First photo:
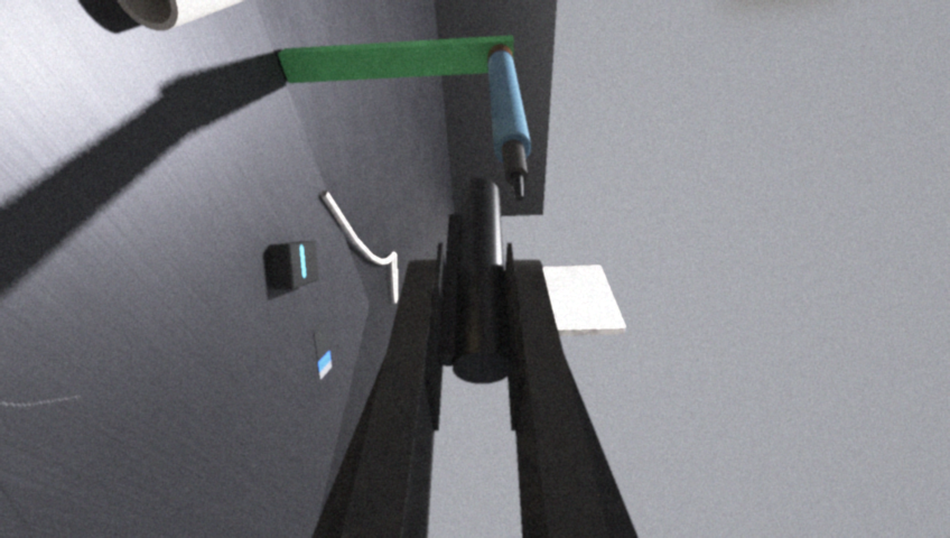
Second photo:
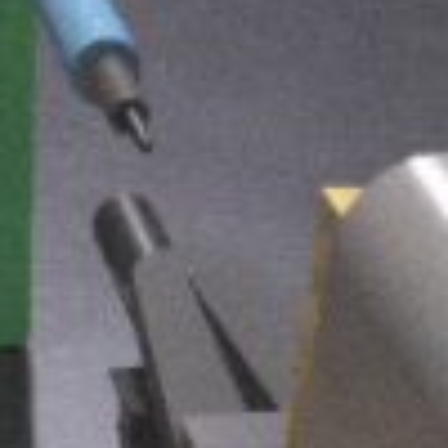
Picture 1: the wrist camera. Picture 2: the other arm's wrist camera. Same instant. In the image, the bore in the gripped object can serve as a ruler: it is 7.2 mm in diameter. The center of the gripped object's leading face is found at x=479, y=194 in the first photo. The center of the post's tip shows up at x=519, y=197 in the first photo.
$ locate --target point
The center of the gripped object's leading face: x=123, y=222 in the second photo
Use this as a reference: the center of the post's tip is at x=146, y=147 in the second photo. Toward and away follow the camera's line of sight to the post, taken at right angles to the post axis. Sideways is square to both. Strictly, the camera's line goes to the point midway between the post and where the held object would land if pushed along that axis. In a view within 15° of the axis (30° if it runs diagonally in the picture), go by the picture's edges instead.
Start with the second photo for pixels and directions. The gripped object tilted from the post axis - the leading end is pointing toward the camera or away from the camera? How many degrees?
0°
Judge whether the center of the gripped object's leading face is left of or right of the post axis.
left
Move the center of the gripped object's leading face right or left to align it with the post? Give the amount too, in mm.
right, 7.6 mm
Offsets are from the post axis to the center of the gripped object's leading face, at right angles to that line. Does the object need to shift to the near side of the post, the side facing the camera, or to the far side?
near
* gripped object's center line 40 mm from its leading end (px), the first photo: x=481, y=326
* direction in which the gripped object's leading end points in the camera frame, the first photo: [0.00, -0.70, 0.71]
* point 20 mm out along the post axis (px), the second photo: x=181, y=214
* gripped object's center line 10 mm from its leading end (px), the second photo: x=139, y=256
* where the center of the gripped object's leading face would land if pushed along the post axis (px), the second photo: x=118, y=212
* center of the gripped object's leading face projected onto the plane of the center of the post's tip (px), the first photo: x=479, y=187
